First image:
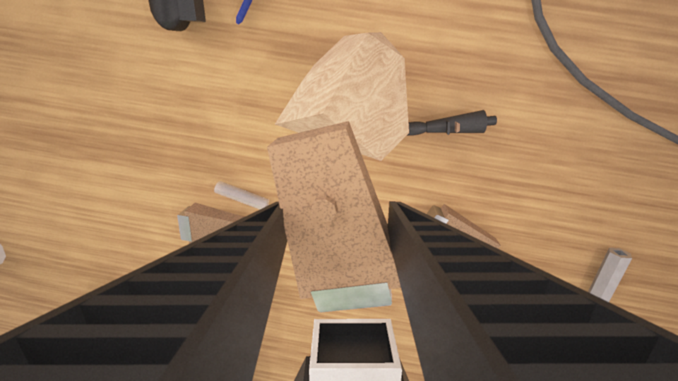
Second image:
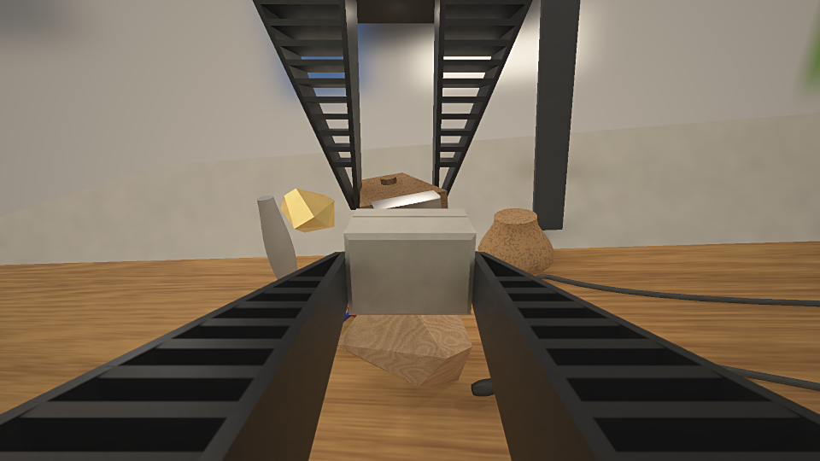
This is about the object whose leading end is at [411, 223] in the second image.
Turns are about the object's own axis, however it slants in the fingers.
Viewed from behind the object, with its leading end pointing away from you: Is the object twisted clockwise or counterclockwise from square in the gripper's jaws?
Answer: clockwise
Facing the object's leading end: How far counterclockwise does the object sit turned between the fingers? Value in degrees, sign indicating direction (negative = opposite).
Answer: +7
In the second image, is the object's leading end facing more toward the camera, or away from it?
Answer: toward
